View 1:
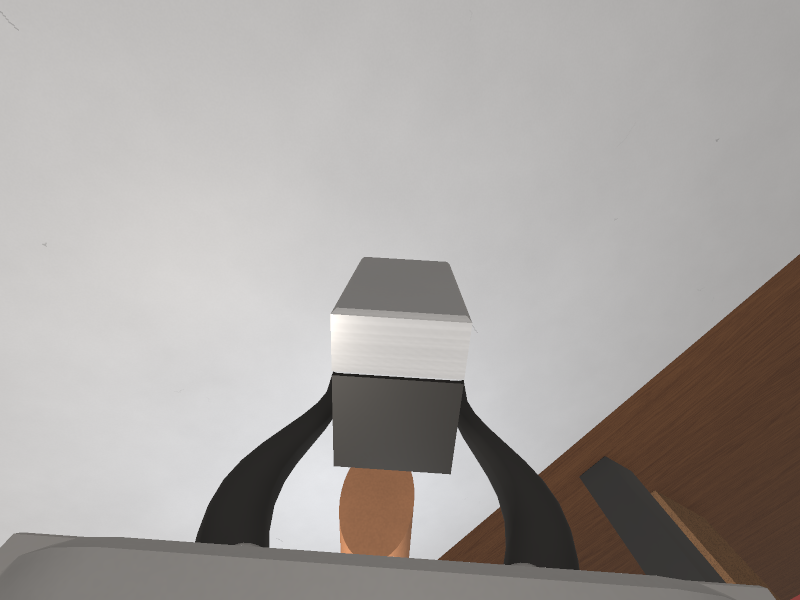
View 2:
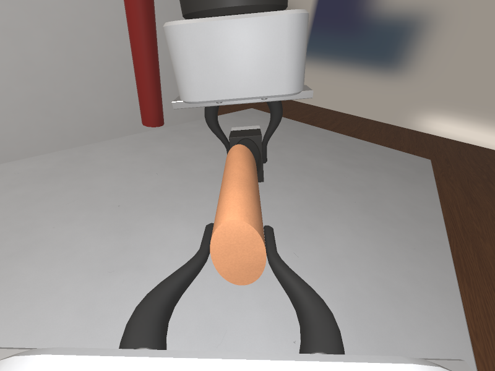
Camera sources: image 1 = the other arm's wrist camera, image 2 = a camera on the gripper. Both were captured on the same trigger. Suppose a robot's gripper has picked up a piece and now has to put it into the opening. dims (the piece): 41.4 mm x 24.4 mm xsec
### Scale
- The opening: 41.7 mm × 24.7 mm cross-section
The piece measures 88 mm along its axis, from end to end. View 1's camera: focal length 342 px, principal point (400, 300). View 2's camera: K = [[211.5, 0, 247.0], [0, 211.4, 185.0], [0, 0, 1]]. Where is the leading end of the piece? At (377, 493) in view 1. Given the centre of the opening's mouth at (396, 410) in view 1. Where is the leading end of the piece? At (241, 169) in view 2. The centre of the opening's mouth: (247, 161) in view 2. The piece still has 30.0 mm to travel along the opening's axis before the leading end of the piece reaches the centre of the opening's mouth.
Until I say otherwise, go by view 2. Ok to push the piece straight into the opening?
Not yet. Swing the piece's tail end 3° to the near side, pivoting on its tip. Move the piece 4.9 mm right and 4.5 mm to the far side. Then push it straight in.

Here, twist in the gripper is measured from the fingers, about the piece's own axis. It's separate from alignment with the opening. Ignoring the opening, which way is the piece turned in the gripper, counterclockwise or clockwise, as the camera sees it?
It's turned counterclockwise in the gripper.

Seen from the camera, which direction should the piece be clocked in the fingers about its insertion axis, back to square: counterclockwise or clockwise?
clockwise
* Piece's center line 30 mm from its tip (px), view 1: (376, 549)
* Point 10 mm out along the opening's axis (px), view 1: (394, 435)
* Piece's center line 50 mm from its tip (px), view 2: (240, 205)
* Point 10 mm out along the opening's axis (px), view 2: (247, 165)
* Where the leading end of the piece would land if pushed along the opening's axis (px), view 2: (242, 156)
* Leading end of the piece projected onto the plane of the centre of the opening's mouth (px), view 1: (380, 420)

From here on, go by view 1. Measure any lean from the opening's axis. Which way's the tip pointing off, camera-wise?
Toward the camera.

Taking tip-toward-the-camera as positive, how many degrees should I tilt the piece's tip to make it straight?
-3 degrees
